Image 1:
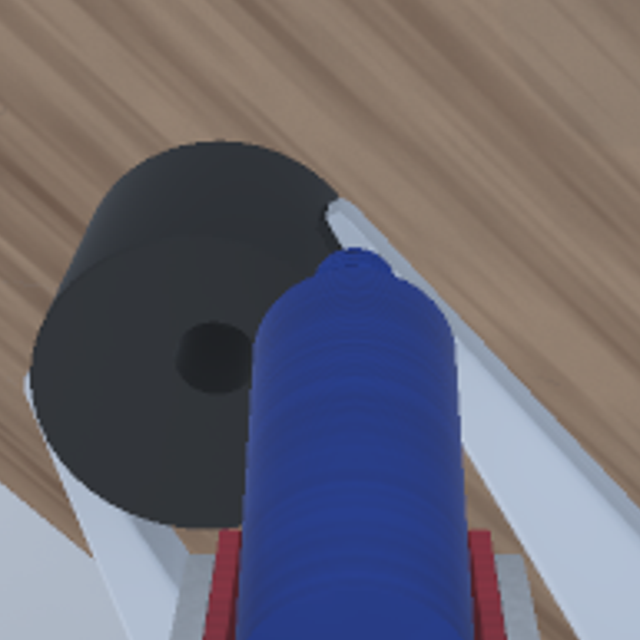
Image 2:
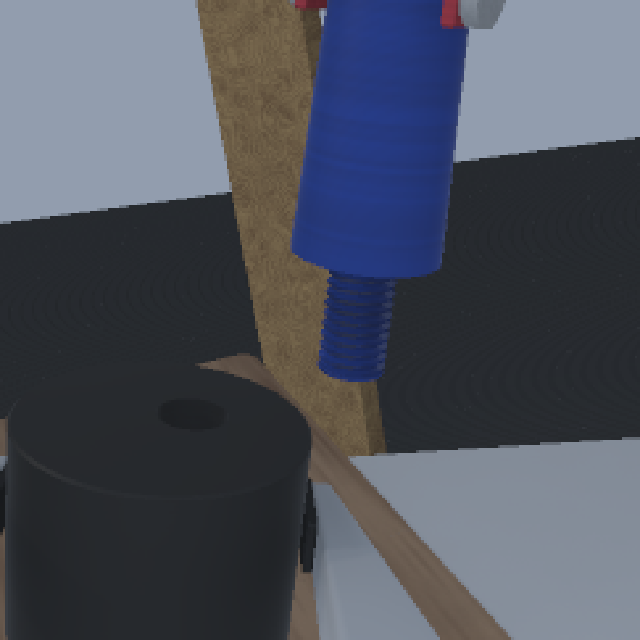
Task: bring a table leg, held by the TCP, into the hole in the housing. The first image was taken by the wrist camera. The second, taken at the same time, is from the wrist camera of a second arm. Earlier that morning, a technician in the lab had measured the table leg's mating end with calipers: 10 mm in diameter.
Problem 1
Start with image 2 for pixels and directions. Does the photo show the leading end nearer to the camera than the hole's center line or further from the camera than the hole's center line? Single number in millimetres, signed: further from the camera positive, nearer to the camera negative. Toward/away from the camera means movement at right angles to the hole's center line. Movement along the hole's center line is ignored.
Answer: 4.8
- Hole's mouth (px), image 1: (215, 358)
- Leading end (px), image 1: (354, 283)
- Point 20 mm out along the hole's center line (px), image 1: (197, 447)
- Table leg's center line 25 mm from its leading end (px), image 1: (354, 396)
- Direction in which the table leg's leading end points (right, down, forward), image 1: [0.00, -0.36, 0.93]
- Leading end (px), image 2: (350, 369)
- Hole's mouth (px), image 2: (192, 414)
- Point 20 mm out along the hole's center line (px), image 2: (202, 284)
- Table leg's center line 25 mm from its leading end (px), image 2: (372, 203)
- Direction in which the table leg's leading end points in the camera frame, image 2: [-0.08, 0.93, 0.36]
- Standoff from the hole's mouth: 7.6 mm
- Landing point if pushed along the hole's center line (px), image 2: (343, 416)
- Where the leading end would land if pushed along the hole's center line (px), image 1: (354, 256)
